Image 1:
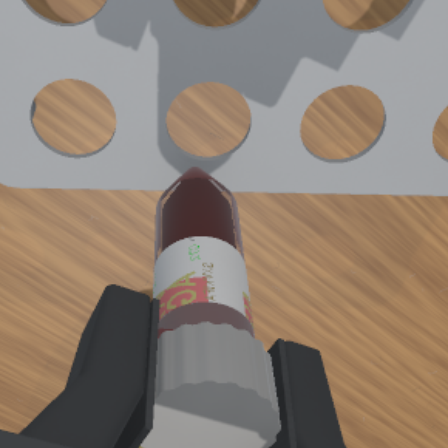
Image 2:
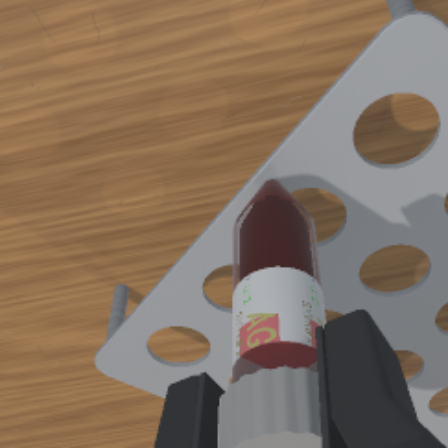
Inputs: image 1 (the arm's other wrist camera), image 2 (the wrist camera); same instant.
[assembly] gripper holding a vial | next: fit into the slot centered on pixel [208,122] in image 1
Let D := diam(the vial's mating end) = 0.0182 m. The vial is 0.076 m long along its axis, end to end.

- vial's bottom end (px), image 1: [194, 174]
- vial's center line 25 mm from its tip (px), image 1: [197, 236]
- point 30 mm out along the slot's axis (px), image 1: [215, 194]
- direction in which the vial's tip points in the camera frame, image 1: [-0.01, -0.65, 0.76]
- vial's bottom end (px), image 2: [271, 187]
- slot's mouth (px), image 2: [308, 219]
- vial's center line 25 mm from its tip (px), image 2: [275, 257]
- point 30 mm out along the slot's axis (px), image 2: [317, 306]
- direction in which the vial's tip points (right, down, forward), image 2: [-0.02, -0.74, 0.67]
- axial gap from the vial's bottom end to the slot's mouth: 0.1 mm
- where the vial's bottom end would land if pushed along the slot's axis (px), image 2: [271, 186]
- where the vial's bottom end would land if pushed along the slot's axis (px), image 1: [194, 174]
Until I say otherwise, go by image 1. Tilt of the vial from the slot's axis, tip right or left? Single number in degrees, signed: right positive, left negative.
0
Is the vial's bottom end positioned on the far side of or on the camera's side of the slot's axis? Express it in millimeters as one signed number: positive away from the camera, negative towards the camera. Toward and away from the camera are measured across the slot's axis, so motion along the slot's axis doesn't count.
13.2
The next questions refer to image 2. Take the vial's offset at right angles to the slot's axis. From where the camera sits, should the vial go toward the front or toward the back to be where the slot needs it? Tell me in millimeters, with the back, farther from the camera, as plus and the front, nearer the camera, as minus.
+11.0 mm
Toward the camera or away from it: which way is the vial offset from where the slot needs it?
Toward
